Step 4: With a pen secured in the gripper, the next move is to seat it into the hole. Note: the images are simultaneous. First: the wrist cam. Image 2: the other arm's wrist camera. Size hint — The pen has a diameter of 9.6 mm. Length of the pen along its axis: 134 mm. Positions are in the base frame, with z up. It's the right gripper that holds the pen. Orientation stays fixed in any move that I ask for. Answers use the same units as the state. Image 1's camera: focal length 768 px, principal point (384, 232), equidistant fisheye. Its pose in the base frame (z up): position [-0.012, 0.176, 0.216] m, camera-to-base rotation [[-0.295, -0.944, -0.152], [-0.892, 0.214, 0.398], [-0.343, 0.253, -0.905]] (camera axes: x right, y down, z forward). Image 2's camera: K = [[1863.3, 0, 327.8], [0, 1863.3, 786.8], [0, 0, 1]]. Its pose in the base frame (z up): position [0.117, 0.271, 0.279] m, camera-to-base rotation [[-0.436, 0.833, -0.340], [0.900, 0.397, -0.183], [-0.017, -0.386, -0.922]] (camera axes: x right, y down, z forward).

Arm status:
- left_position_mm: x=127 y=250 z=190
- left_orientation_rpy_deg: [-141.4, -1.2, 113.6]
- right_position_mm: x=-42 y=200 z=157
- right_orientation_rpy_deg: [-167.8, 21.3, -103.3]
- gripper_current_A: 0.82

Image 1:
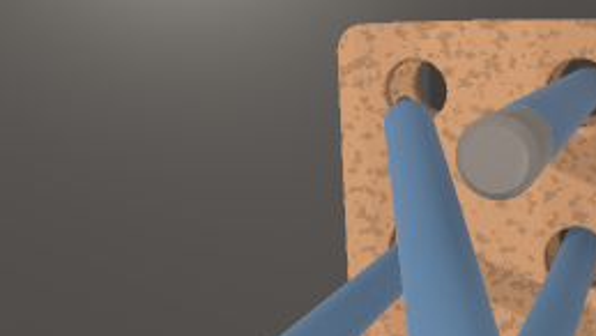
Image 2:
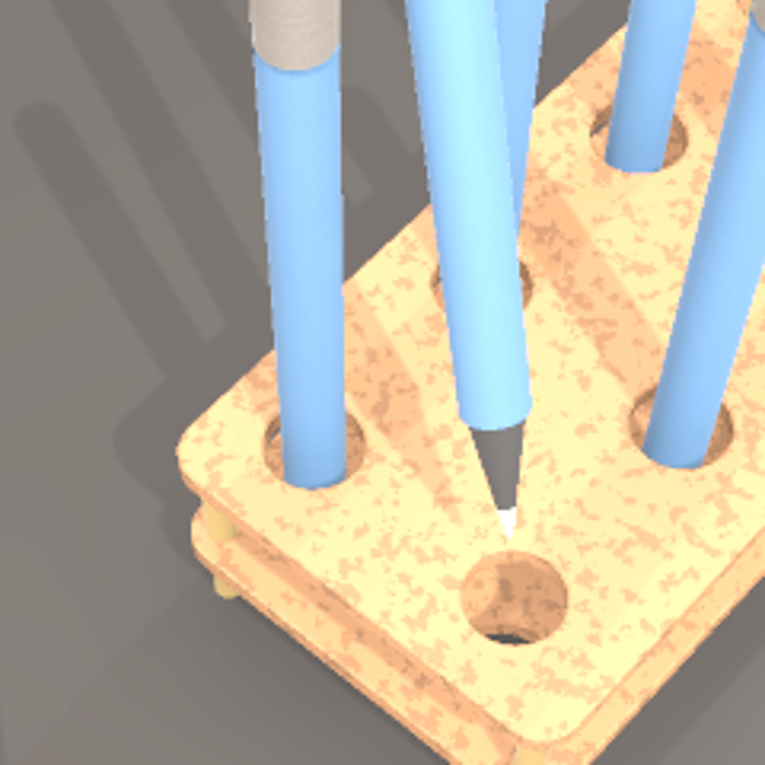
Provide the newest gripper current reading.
0.82 A

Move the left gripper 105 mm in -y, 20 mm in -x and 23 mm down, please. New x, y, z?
x=107 y=145 z=167

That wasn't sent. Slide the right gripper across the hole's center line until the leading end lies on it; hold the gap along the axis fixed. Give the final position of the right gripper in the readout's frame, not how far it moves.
x=-42 y=202 z=157
